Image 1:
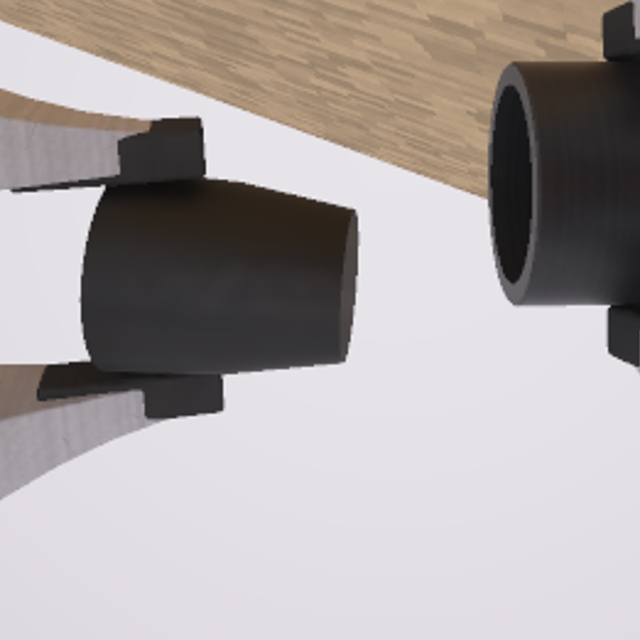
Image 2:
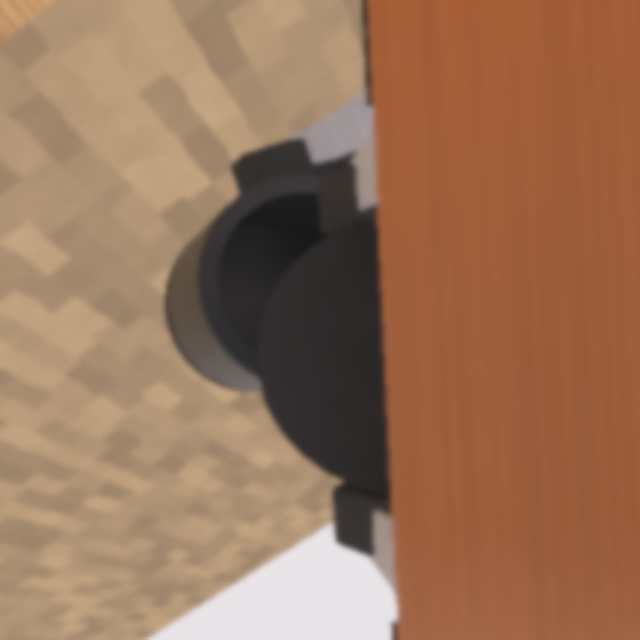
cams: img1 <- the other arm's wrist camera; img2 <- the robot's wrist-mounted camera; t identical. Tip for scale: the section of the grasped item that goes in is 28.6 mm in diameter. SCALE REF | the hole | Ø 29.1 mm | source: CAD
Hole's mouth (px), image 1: (509, 183)
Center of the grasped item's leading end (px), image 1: (349, 285)
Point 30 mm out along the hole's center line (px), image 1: (304, 185)
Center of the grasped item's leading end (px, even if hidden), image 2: (354, 372)
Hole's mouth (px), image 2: (306, 280)
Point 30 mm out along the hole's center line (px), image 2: (362, 256)
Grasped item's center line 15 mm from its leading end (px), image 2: (370, 366)
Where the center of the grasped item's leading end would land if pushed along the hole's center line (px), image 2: (311, 376)
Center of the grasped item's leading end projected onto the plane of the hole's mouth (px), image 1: (504, 282)

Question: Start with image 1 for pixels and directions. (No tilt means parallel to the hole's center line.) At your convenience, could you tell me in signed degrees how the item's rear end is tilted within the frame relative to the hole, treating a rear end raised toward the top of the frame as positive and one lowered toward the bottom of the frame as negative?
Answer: +5°

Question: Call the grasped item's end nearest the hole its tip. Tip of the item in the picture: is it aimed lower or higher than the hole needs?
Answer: lower

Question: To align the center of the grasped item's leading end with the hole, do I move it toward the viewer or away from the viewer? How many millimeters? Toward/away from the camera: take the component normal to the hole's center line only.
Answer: 5.4 mm toward

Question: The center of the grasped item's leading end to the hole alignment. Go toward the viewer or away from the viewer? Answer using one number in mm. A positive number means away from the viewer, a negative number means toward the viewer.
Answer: -5.4

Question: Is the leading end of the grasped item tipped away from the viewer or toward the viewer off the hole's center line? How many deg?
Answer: 8° toward

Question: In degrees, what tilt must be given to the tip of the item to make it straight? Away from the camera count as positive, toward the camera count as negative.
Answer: +8°
